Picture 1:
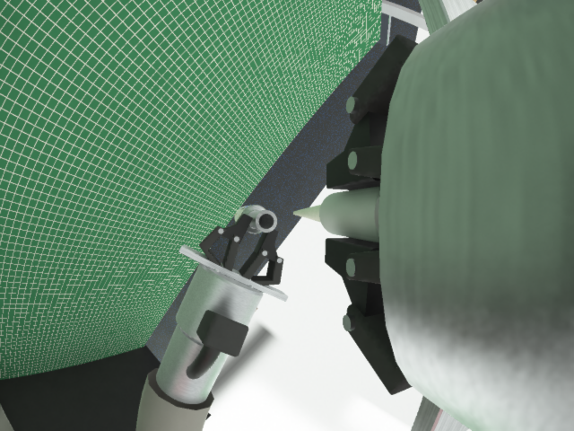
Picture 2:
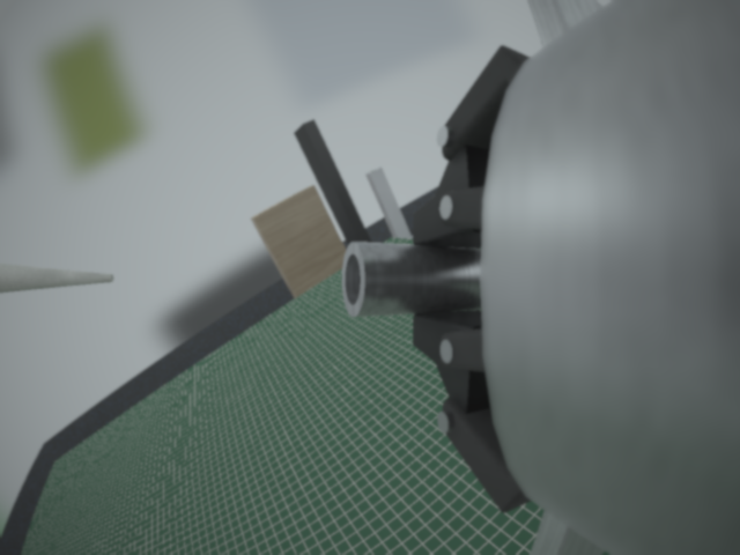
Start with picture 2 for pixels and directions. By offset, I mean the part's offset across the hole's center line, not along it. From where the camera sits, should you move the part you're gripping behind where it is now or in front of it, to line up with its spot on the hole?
In front
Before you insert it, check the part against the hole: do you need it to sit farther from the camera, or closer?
Closer
